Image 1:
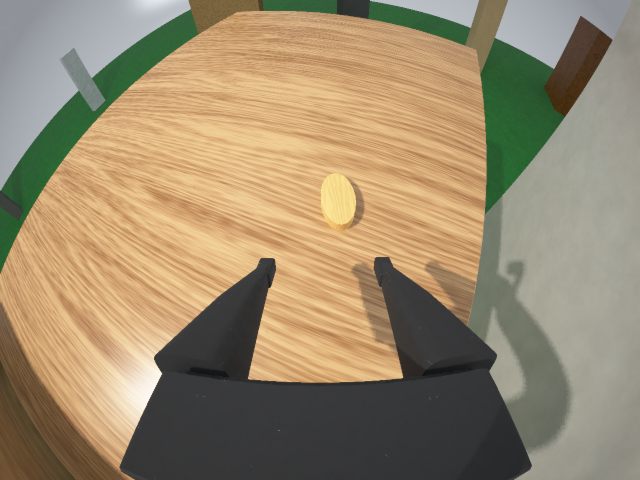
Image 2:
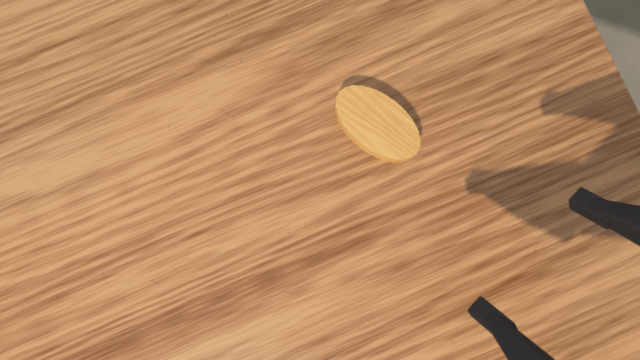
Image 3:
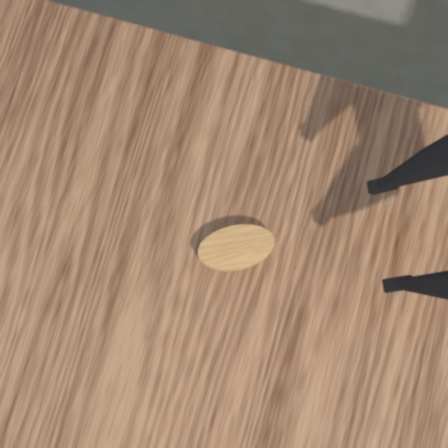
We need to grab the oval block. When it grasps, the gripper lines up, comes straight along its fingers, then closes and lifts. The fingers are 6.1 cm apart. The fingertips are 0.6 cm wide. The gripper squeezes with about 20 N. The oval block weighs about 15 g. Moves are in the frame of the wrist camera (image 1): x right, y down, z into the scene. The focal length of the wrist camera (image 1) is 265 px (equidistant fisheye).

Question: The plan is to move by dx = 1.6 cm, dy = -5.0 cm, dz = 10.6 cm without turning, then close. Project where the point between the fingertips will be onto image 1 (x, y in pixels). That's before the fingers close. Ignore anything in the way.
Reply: (338, 205)

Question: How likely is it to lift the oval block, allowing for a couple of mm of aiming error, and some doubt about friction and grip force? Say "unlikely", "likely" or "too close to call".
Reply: likely
